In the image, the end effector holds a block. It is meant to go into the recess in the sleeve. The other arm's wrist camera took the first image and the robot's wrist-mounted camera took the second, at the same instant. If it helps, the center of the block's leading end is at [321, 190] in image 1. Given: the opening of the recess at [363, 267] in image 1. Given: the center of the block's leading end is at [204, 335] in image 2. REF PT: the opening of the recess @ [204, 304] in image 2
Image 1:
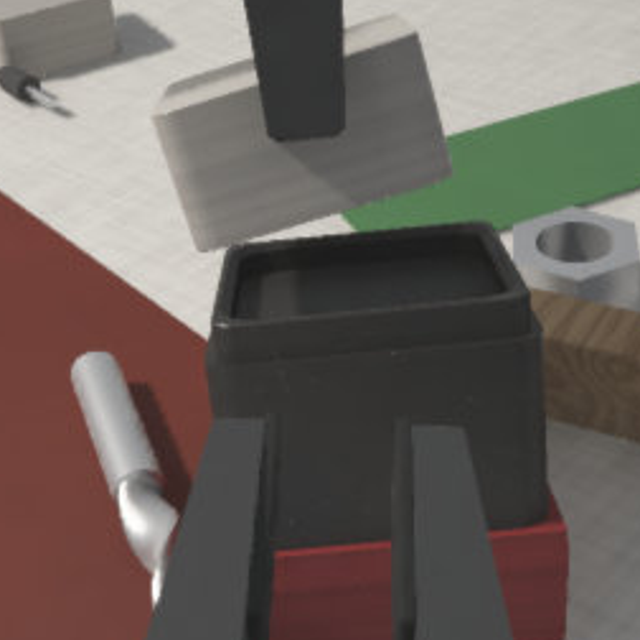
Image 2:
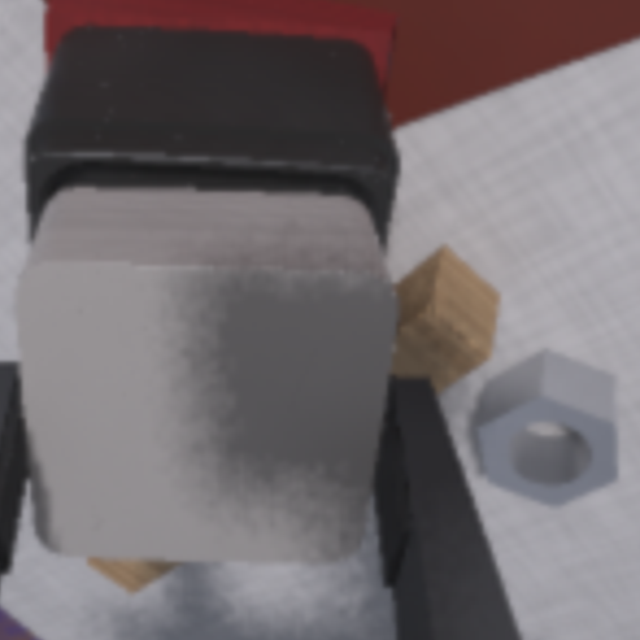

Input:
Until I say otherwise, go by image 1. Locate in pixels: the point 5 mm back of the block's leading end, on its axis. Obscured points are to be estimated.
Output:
[313, 164]
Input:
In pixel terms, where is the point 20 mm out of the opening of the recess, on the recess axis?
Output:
[354, 164]
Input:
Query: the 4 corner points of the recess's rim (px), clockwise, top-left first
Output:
[239, 246], [477, 223], [514, 292], [226, 320]
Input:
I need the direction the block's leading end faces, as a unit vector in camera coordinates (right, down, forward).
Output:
[0.28, 0.89, 0.36]
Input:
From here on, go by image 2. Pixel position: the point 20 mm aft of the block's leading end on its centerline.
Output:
[203, 408]
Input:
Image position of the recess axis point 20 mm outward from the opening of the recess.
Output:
[200, 386]
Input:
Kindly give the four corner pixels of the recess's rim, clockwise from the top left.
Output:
[46, 169], [376, 186], [334, 417], [61, 403]
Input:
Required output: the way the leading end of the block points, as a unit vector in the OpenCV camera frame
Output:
[0.01, -0.53, 0.85]
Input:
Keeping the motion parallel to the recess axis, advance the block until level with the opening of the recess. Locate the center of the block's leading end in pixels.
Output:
[206, 272]
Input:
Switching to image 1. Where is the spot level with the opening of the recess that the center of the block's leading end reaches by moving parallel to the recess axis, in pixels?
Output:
[329, 270]
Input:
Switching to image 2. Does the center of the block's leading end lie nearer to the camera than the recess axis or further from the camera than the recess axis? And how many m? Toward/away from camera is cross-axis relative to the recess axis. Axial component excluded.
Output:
nearer, 0.0068 m
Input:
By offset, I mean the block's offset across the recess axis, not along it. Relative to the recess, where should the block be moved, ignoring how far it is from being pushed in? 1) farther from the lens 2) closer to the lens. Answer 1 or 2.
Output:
1
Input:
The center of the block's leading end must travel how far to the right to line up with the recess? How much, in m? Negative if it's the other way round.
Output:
-0.0002
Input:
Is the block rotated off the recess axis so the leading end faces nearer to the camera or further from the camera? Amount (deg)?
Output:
further, 11°
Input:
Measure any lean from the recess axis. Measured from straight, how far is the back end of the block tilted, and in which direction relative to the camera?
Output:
11°, toward the camera
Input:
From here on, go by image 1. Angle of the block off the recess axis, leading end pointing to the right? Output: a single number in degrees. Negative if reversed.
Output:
11
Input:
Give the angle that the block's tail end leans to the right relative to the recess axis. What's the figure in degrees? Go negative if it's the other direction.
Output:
-11
